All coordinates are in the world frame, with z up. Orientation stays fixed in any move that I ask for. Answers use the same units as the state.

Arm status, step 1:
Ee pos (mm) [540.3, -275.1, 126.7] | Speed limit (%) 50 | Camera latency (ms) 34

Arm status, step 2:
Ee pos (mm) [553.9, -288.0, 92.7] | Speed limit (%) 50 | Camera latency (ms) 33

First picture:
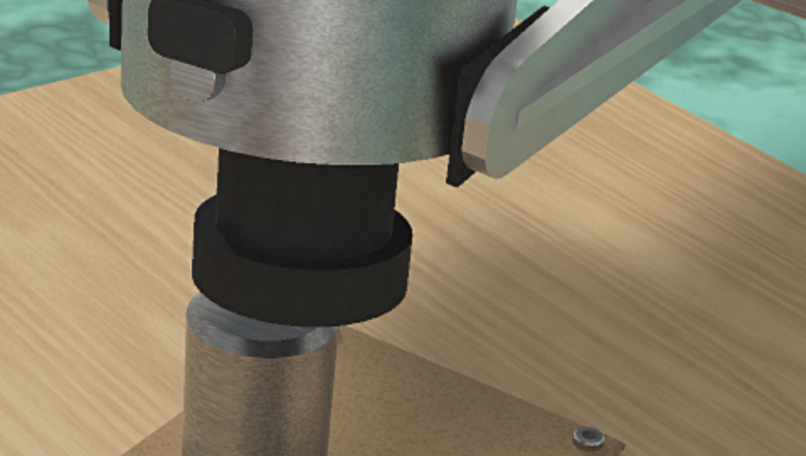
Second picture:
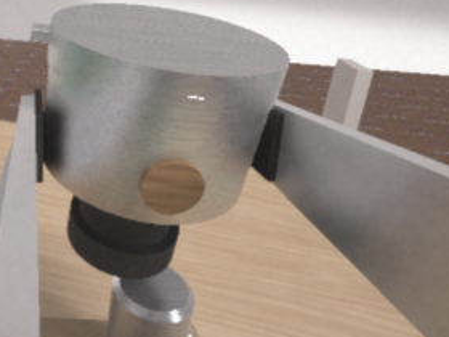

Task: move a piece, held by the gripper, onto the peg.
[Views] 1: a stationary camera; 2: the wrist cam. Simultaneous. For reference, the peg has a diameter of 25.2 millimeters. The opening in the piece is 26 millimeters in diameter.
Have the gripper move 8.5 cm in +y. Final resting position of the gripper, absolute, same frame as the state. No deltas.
[553.9, -203.0, 92.7]
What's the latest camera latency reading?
33 ms
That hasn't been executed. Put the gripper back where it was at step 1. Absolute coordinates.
[540.3, -275.1, 126.7]
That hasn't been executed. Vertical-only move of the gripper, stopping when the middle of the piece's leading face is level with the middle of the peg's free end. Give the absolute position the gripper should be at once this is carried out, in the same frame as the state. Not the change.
[553.9, -288.0, 80.6]
